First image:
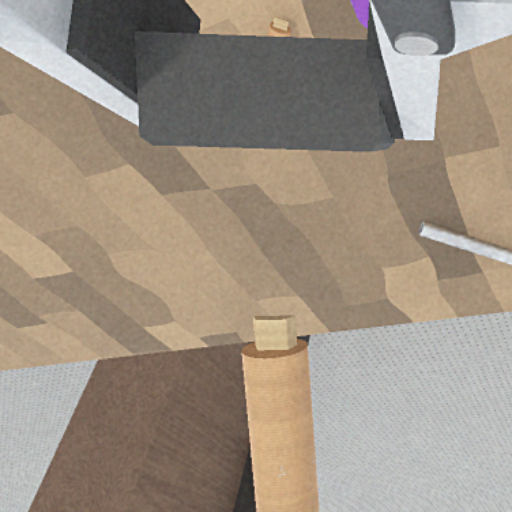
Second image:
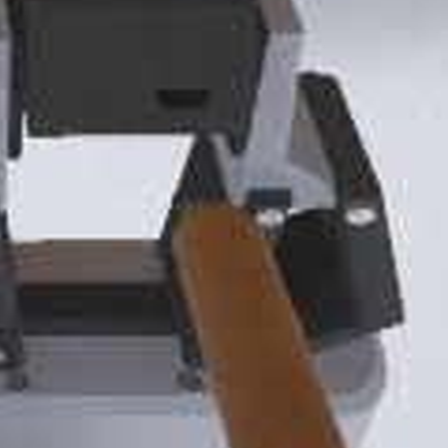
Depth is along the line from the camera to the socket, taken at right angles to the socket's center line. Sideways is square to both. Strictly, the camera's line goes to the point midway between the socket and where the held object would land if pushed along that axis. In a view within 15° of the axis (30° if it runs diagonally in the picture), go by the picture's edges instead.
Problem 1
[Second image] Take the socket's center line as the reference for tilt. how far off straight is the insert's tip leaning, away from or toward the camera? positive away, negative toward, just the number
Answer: +3.6°

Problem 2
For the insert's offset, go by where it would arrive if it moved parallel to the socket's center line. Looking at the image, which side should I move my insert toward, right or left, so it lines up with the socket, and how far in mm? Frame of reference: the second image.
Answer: Right, 2.5 mm

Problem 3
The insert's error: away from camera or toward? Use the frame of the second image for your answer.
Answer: Toward the camera.

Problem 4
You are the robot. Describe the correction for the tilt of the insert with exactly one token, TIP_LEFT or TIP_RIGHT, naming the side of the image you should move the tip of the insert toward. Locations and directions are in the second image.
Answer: TIP_LEFT

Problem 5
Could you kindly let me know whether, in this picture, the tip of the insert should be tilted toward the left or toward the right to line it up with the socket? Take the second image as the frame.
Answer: The tip should be tilted toward the left.
